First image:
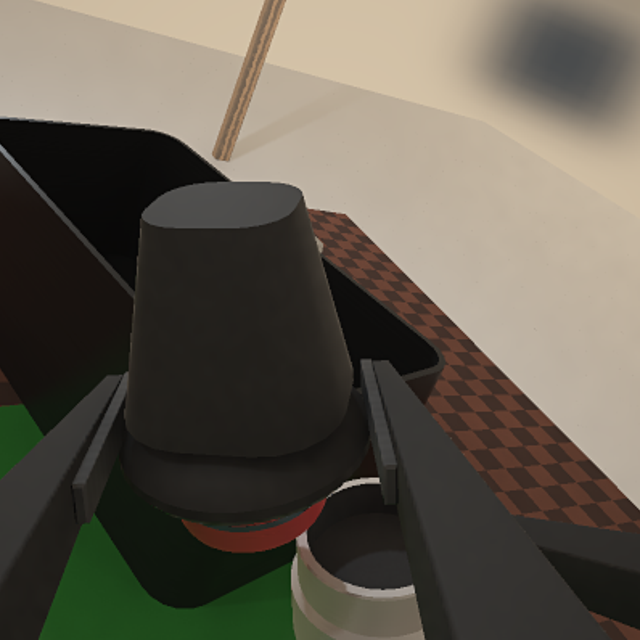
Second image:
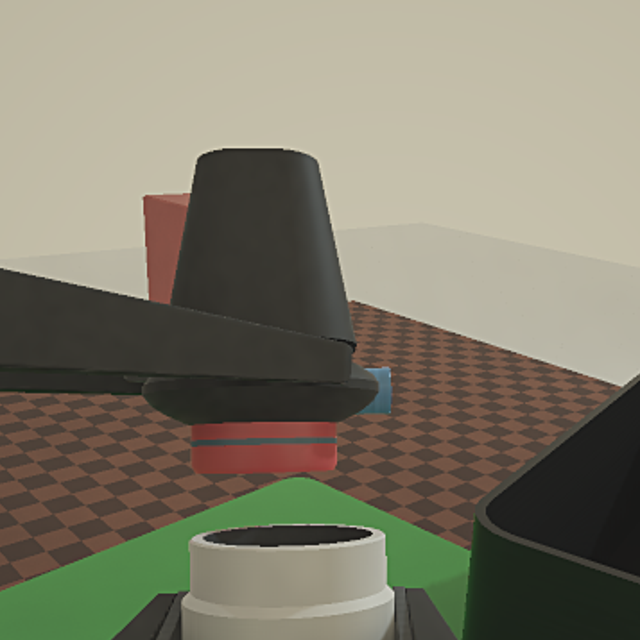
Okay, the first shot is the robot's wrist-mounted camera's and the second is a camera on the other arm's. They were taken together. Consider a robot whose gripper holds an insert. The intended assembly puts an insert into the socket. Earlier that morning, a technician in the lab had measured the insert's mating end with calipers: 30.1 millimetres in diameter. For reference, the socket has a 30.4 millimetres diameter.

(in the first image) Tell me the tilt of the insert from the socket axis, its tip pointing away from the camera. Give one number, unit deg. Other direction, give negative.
0

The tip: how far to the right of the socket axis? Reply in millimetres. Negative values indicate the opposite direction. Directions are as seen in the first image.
-25.5

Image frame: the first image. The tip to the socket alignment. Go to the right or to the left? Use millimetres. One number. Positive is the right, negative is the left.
25.5

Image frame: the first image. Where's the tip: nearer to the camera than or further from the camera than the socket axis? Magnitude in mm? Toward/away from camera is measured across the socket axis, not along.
nearer, 1.0 mm

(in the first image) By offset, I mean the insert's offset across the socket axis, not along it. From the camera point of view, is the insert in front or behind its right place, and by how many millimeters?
In front, 1.0 mm

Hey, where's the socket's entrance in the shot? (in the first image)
(379, 531)

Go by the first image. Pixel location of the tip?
(253, 499)

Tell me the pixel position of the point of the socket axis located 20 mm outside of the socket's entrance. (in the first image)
(378, 451)

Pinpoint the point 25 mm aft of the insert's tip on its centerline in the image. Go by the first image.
(243, 393)

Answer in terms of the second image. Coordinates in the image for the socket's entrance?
(288, 534)

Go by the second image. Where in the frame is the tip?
(265, 471)

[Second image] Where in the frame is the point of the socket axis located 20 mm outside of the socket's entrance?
(287, 424)

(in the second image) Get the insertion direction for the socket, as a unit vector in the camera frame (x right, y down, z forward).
[0.01, 1.00, 0.00]

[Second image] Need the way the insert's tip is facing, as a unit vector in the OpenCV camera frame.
[0.02, 1.00, -0.03]

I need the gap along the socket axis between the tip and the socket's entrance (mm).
10.3 mm

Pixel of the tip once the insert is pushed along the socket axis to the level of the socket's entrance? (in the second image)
(265, 520)

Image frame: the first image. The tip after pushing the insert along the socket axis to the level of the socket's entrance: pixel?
(256, 540)
